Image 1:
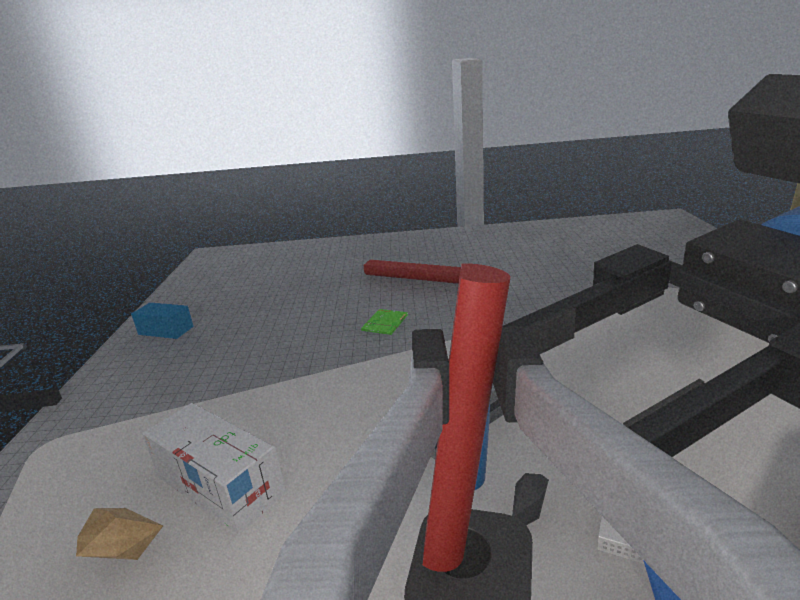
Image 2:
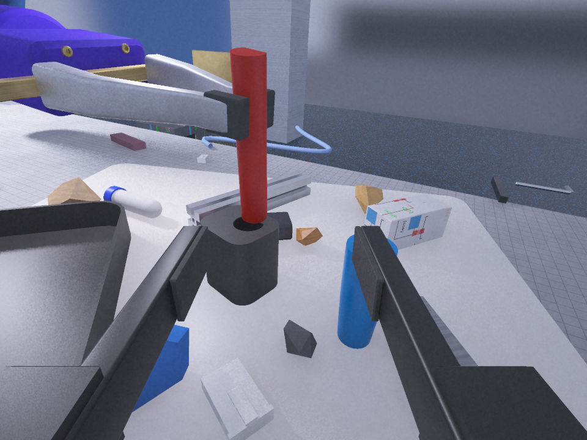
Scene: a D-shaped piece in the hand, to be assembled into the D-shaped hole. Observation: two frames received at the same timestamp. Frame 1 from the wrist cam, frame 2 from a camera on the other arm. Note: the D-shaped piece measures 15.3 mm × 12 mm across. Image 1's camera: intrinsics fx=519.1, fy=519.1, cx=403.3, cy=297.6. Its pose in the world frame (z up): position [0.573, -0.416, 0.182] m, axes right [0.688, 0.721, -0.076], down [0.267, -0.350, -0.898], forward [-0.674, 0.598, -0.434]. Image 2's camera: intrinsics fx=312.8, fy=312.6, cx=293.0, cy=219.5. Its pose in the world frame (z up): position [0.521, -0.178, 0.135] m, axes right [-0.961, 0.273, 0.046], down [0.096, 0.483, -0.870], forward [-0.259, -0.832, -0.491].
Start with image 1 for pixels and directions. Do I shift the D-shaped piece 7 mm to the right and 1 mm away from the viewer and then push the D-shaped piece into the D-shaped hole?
No. Tilt the D-shaped piece's upper end 9 deg to the left and 6 deg toward the viewer, pivoting on its leading end. Roll it 8 deg clockwise, as seen from its upper end. Then make that move, and guide it straight in.
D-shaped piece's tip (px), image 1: [438, 550]
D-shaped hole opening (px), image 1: [461, 551]
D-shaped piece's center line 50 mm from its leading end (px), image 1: [459, 407]
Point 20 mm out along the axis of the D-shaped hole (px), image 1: [459, 503]
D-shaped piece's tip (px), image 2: [254, 215]
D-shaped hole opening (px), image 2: [248, 223]
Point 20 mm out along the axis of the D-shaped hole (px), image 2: [247, 191]
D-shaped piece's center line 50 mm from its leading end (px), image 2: [251, 137]
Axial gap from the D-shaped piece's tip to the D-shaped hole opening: 2 mm
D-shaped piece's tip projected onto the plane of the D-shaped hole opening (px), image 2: [254, 217]
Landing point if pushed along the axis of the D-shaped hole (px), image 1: [438, 554]

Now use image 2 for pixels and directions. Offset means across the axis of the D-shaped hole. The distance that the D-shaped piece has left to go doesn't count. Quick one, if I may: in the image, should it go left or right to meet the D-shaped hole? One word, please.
left

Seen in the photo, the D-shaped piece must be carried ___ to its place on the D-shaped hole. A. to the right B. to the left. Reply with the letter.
B
